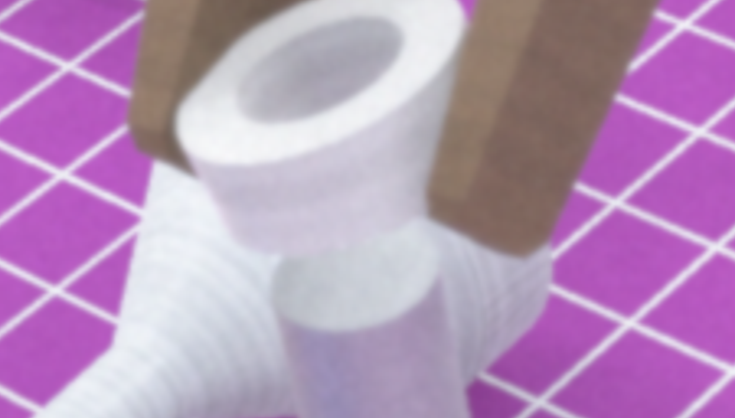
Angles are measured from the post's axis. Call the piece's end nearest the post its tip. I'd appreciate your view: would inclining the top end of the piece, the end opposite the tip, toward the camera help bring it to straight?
Yes
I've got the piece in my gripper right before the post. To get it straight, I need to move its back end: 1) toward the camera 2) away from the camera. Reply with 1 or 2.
1
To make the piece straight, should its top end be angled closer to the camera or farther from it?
It should be angled closer to the camera.
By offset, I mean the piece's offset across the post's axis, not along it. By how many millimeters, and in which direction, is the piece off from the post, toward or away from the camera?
1.6 mm away from the camera
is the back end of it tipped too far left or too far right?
left
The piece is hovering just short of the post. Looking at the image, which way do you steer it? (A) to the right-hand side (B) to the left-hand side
B
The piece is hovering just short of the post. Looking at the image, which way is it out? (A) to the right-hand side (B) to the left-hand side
A
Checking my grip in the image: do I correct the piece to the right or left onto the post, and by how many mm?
Left, 2.0 mm
